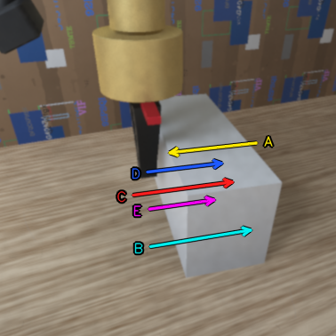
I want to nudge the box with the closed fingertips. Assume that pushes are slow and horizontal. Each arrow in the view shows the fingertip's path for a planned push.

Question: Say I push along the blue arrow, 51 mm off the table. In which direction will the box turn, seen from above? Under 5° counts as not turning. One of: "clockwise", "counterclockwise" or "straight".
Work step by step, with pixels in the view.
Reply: The push goes from (147, 172) to (221, 163).
In the view, it goes mostly right.
The center of mass is at (197, 170).
The push's line passes through the center of mass.
Pushing right, through the center of mass, slides it with almost no turn.
Answer: straight
